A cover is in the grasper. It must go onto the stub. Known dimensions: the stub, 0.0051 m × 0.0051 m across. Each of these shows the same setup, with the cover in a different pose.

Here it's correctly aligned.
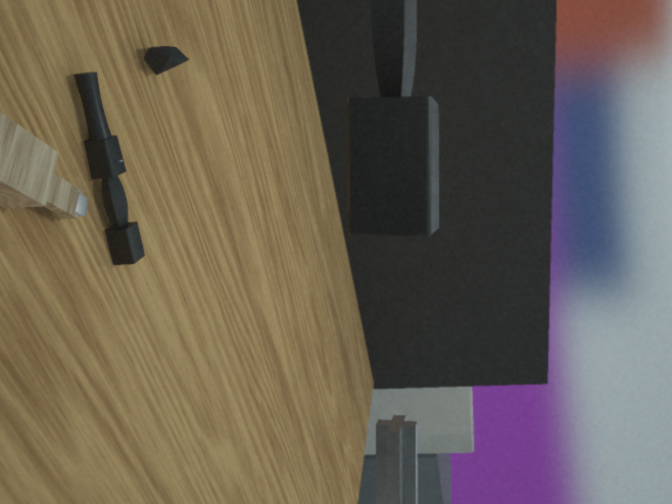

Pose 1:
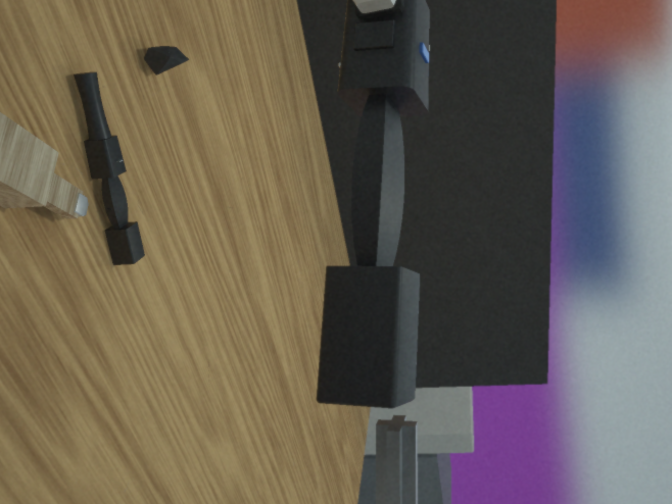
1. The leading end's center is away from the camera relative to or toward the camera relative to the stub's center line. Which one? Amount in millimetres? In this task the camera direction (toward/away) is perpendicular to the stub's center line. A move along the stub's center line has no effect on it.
Toward, 0.8 mm
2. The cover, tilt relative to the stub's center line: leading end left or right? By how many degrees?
Left, 3°
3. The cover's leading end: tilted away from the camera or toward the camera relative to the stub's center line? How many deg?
Toward, 14°
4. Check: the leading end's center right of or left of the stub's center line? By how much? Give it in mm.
Left, 3.7 mm
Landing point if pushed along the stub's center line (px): [367, 426]

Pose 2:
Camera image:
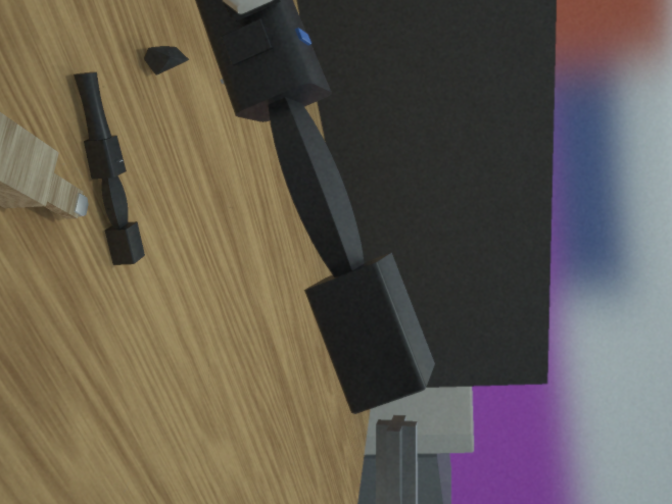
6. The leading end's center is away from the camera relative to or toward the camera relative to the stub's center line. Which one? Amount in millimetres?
Away, 1.4 mm
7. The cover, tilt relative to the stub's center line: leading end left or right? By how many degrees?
Right, 21°
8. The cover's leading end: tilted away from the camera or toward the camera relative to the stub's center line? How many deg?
Toward, 4°
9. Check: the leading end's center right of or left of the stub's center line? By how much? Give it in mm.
Left, 0.1 mm
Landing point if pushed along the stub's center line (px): [395, 418]

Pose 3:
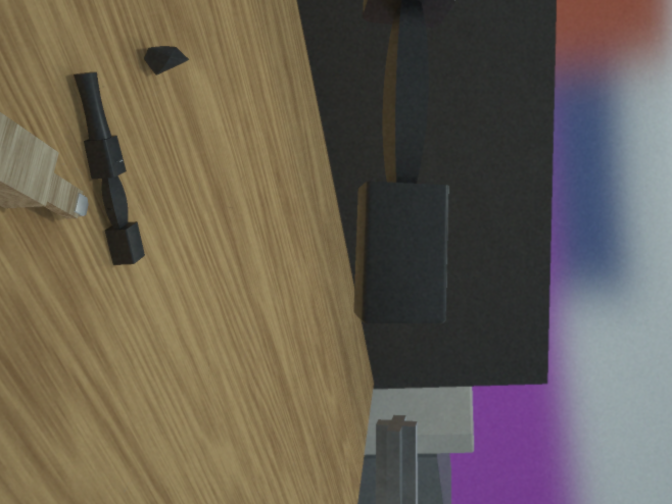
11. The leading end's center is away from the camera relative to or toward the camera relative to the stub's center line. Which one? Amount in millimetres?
Toward, 1.5 mm
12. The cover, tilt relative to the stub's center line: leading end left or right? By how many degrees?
Left, 2°
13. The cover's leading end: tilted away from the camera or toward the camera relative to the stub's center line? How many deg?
Toward, 7°
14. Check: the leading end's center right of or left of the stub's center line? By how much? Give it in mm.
Right, 0.2 mm
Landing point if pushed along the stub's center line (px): [398, 427]
